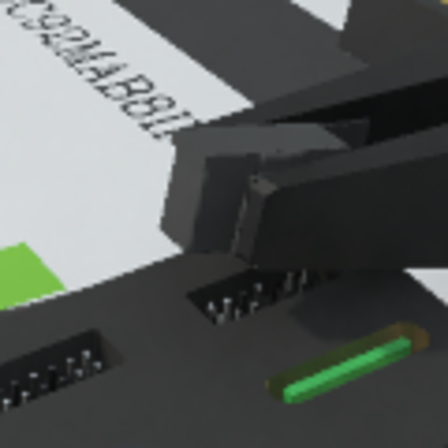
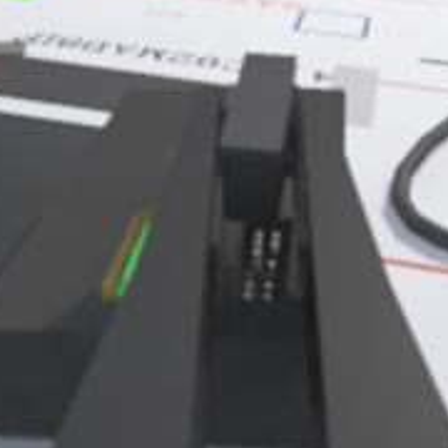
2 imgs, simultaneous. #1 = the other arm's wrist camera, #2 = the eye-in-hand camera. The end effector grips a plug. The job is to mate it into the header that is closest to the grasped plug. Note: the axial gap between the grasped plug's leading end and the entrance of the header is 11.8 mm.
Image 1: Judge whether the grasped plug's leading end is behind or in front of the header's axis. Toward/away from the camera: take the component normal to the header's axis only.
in front
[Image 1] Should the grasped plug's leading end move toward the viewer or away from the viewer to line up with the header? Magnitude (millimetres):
4.0 mm away
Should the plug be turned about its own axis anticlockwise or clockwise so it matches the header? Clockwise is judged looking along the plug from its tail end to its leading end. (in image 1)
anticlockwise
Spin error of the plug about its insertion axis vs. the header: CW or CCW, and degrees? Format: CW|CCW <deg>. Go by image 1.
CW 2
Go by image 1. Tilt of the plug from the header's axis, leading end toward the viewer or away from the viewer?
toward
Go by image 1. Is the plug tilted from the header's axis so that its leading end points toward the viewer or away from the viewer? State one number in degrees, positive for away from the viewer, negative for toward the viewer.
-12
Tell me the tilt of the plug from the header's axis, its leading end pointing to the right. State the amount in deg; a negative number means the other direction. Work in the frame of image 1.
-9
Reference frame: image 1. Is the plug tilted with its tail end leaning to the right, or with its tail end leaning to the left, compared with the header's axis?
right
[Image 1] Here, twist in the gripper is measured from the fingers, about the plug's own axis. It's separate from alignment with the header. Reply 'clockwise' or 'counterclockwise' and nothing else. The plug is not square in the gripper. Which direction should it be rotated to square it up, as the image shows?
counterclockwise
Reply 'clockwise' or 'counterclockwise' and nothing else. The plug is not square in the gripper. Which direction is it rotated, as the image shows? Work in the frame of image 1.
clockwise
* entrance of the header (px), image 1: (265, 284)
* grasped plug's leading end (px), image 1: (239, 236)
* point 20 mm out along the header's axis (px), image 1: (274, 176)
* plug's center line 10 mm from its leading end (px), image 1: (254, 174)
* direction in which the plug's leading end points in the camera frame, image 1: [-0.19, 0.87, 0.46]
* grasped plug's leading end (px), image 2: (260, 173)
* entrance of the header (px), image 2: (262, 255)
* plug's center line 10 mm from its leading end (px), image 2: (261, 125)
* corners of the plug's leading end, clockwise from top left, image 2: (246, 127), (293, 131), (278, 227), (223, 221)
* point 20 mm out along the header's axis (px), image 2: (257, 143)
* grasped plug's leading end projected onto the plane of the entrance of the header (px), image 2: (263, 235)
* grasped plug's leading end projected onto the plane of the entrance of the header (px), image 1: (235, 298)
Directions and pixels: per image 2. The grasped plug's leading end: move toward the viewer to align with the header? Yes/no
yes
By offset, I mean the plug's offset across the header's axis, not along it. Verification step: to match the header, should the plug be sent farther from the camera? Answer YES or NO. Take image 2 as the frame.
NO
